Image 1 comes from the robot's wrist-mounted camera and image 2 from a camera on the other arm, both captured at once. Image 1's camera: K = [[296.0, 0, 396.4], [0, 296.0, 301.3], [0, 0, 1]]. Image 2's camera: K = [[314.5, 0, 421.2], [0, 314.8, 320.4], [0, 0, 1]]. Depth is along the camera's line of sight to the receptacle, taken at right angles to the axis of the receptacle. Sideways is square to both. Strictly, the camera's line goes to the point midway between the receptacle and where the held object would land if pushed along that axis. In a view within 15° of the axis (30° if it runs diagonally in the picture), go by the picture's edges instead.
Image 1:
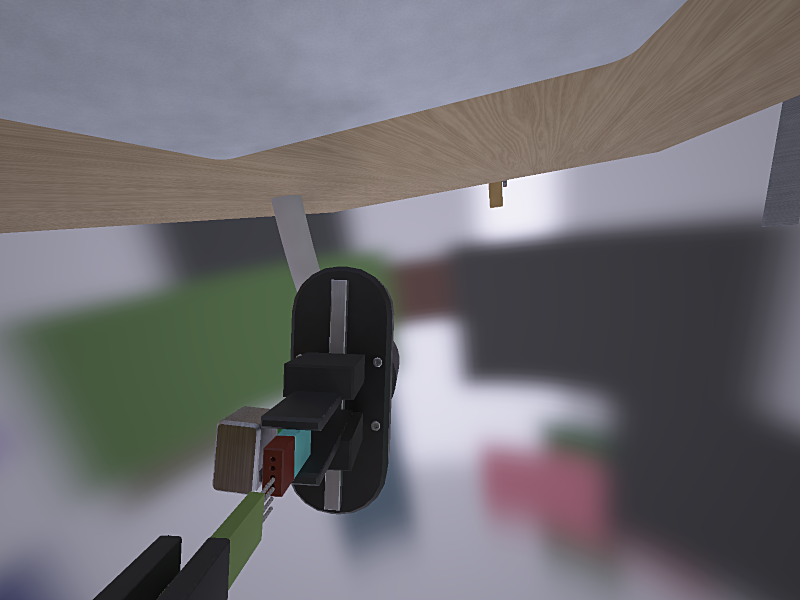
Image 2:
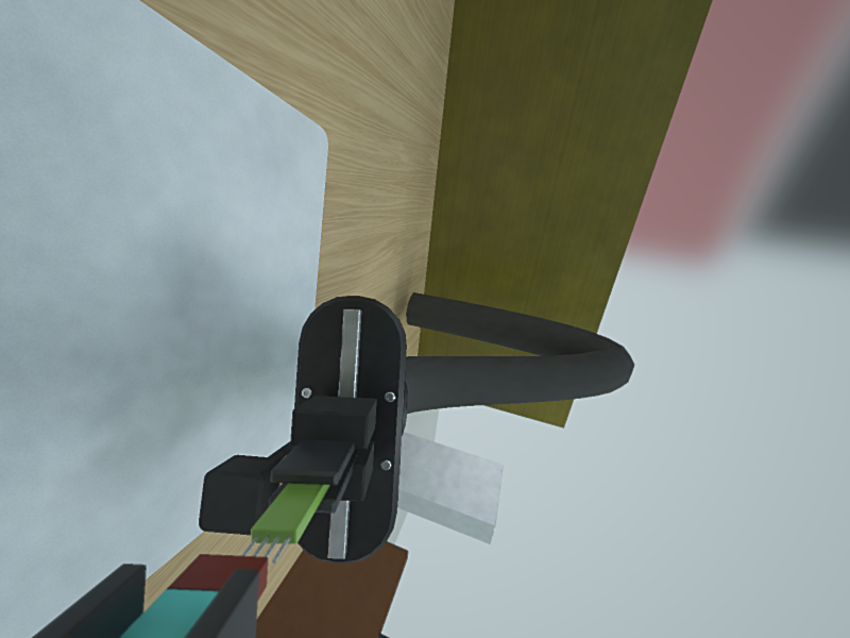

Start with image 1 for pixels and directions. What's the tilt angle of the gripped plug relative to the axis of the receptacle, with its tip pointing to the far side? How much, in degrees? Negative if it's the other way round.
-2.3
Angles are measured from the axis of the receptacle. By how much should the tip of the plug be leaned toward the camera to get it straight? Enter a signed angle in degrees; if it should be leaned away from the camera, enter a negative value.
-2.3°
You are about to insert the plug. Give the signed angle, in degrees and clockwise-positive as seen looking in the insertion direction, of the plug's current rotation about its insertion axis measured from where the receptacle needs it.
+3.1°
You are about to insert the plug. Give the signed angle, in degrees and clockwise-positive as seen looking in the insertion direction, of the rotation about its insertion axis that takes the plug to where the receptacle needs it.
-3.1°
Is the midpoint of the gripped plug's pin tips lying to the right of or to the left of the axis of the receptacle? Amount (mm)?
Right, 3.4 mm
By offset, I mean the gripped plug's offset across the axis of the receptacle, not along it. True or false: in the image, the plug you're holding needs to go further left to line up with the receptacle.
True
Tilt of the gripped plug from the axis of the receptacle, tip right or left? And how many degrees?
Right, 0.9°
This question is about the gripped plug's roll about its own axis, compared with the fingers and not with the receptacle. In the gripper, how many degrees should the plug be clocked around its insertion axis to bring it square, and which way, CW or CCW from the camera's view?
3.0° CCW
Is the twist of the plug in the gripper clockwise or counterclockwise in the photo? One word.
clockwise
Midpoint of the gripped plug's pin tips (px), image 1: (272, 493)
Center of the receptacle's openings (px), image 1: (272, 473)
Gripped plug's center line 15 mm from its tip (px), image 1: (236, 541)
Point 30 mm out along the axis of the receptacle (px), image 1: (195, 568)
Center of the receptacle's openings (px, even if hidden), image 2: (233, 569)
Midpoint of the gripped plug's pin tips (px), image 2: (256, 561)
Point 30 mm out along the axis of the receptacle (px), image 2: (293, 490)
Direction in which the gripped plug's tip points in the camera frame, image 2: [-0.01, 0.02, -1.00]
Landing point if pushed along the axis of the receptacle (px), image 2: (240, 585)
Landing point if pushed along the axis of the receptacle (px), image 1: (283, 478)
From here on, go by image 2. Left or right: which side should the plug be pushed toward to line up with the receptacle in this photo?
left
